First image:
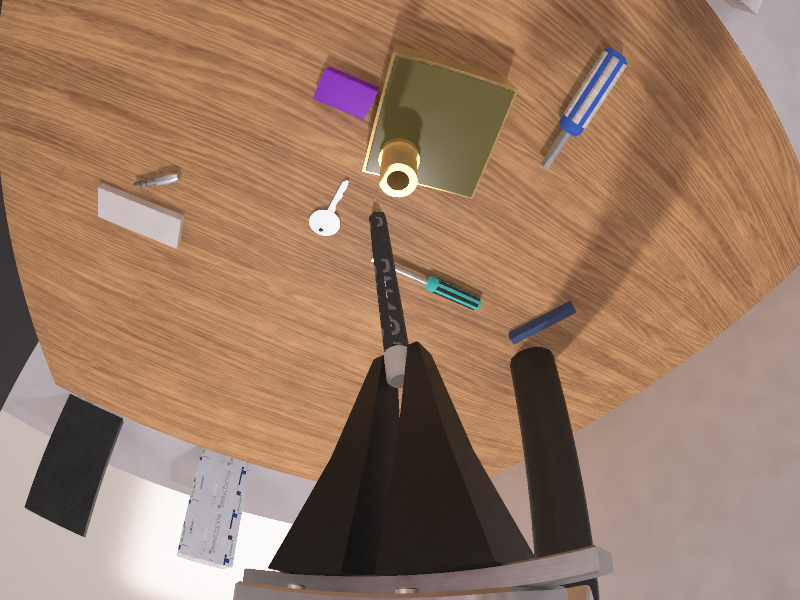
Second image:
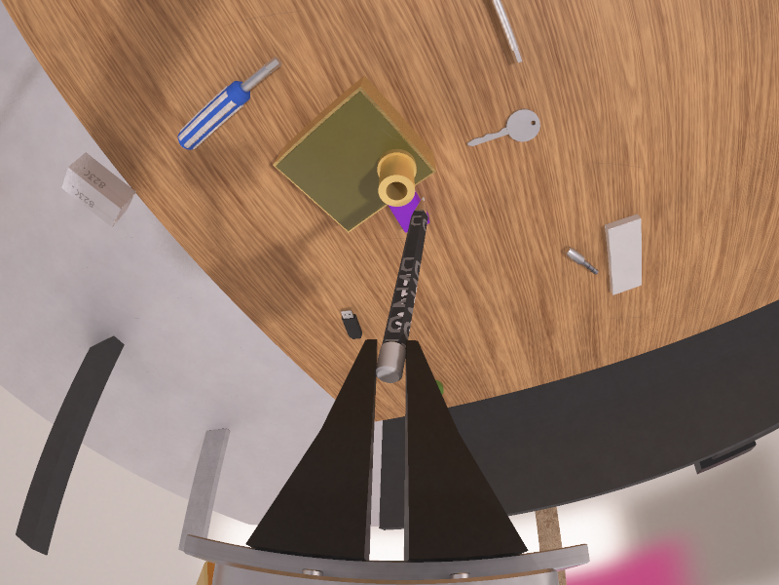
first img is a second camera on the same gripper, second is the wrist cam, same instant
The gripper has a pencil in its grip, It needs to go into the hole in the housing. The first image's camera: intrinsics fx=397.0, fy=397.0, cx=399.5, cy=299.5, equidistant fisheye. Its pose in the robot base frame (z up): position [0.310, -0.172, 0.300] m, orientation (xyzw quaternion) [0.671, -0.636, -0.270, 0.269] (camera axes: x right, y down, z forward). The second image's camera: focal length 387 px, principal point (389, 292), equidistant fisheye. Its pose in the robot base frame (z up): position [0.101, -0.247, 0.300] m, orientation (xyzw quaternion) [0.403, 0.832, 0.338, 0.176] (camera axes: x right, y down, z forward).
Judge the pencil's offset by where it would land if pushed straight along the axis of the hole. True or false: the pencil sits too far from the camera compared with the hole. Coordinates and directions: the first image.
True
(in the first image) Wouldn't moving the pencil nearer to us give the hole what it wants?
Yes
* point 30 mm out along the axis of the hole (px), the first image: (396, 206)
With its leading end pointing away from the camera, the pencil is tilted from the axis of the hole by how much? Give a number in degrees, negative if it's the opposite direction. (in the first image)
4
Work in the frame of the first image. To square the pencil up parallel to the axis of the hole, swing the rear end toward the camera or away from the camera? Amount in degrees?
away, 4°
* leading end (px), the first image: (375, 199)
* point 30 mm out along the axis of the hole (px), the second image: (396, 217)
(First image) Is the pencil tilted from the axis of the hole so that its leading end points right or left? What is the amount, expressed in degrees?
left, 8°
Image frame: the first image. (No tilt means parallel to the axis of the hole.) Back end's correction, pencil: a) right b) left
b
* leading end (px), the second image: (423, 197)
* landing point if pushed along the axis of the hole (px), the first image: (375, 193)
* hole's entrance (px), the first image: (398, 180)
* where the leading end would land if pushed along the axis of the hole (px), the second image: (422, 192)
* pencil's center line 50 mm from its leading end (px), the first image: (381, 245)
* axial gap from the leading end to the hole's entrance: 7 mm
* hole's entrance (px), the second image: (396, 191)
